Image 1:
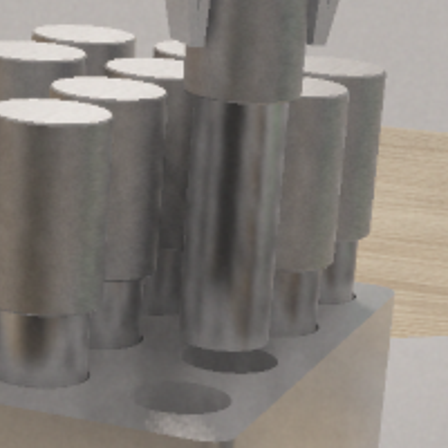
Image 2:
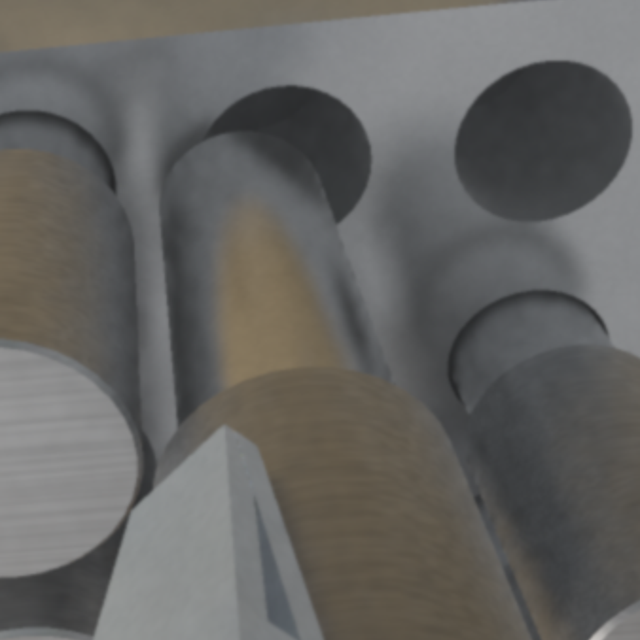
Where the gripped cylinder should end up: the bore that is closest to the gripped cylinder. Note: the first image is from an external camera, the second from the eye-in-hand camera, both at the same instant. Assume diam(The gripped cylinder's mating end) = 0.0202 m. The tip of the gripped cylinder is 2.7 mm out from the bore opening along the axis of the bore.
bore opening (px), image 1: x=228, y=358
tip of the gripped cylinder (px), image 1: x=222, y=337
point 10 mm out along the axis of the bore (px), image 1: x=232, y=314
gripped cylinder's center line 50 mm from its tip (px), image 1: x=240, y=111
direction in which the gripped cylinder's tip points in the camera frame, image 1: [-0.07, 0.93, 0.37]
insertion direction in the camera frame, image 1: [-0.07, 0.93, 0.37]
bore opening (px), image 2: x=284, y=167
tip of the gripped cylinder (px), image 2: x=241, y=207
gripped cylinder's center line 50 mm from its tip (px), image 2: x=297, y=460
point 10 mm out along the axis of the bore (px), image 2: x=295, y=202
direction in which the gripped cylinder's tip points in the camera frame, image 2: [0.00, -0.46, 0.89]
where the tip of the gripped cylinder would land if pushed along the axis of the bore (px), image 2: x=239, y=197
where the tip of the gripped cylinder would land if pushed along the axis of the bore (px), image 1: x=221, y=349
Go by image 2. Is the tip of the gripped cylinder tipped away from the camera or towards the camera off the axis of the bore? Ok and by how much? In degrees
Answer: 0°
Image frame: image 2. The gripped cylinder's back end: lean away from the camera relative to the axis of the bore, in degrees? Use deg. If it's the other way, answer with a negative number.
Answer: 0
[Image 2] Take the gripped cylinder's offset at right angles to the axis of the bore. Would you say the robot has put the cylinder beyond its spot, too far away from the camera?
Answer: Yes
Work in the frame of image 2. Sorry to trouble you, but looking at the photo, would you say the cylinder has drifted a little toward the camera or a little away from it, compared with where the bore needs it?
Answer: away
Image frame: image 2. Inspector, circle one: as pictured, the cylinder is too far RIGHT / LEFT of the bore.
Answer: Left
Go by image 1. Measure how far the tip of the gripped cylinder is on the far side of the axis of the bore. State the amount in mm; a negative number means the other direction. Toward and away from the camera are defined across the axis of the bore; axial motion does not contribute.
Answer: 6.6
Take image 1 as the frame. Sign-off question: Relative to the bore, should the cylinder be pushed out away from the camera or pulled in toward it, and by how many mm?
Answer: In toward the camera, 6.6 mm
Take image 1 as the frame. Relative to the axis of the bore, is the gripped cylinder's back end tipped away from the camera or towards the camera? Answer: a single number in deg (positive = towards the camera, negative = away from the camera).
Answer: 0
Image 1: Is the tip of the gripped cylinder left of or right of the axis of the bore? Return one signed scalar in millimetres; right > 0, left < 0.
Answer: -1.7
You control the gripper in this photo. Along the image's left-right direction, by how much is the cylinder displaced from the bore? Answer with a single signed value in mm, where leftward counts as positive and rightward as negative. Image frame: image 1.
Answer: +1.7 mm
